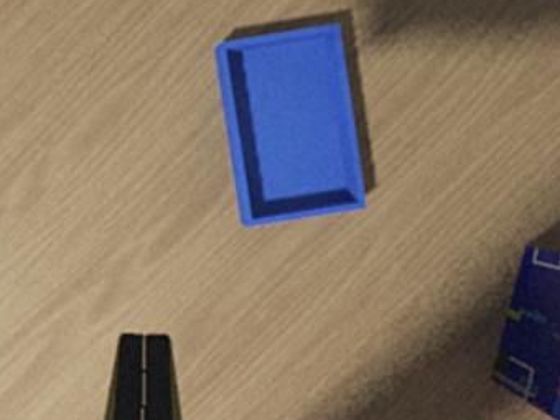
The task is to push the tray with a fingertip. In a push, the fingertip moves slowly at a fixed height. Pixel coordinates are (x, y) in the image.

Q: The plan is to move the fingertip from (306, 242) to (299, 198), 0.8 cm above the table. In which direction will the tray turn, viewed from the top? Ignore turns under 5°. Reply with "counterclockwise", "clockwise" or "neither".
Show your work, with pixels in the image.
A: In the image, it goes mostly up.
The center of mass is at (286, 127).
The push's line passes through the center of mass.
Pushing up, through the center of mass, slides it with almost no turn.
Answer: neither
